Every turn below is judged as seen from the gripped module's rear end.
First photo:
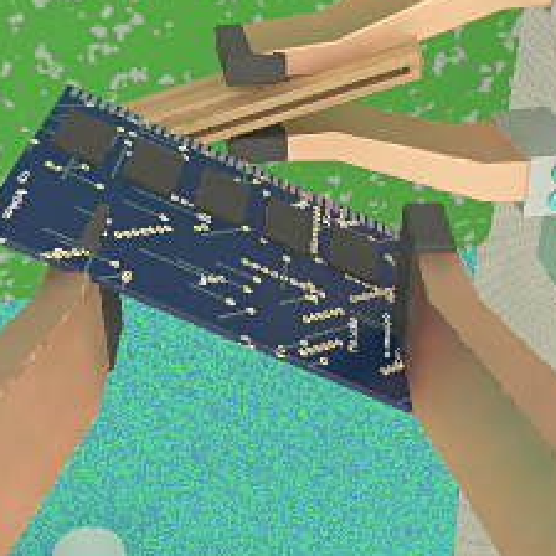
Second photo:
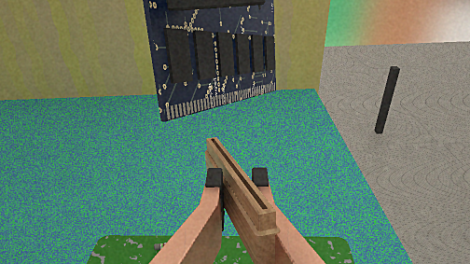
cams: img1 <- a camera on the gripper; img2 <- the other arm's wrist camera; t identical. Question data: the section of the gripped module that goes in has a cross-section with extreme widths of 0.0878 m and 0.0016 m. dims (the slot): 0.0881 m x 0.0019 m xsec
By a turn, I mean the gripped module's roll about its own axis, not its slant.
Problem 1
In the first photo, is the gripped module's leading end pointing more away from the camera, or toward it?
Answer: Away

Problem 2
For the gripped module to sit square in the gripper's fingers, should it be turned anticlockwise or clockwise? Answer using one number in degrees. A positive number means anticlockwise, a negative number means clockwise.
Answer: 24
